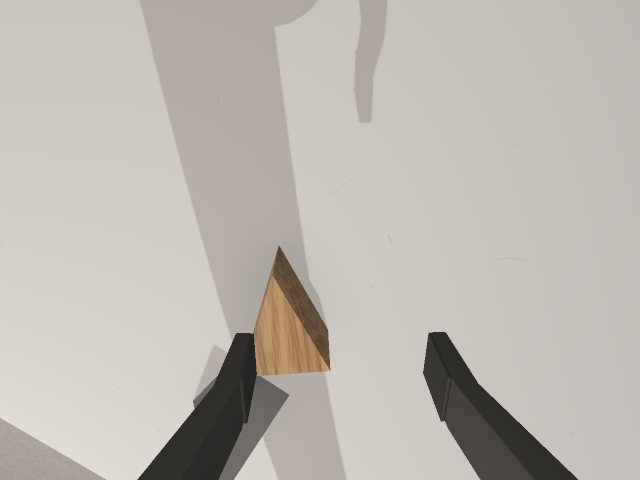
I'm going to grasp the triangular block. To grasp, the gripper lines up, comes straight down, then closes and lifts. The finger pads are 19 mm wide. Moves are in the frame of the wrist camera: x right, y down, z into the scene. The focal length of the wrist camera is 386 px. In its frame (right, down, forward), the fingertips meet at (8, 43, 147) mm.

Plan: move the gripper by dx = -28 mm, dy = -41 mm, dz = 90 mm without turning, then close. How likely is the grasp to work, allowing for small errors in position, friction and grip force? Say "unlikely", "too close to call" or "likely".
too close to call

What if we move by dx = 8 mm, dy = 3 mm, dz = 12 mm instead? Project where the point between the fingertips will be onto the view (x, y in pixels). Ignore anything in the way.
(358, 351)

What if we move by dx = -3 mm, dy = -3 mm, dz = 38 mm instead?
(330, 323)
